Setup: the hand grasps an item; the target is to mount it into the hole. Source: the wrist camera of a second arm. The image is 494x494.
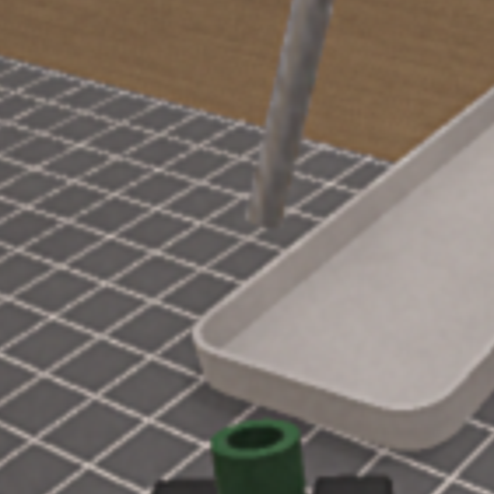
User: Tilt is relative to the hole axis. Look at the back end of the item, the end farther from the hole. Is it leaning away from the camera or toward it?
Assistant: Toward it
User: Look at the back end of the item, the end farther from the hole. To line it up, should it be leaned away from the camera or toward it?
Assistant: Away
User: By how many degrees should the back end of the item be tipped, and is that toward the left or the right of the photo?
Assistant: 18°, toward the left.
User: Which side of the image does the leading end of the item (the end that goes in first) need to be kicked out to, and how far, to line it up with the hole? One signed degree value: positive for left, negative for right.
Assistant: -18°
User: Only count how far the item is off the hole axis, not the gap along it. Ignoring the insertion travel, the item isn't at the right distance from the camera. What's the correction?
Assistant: Bring it closer to the camera.
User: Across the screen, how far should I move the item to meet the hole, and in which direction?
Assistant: 4.4 mm to the left
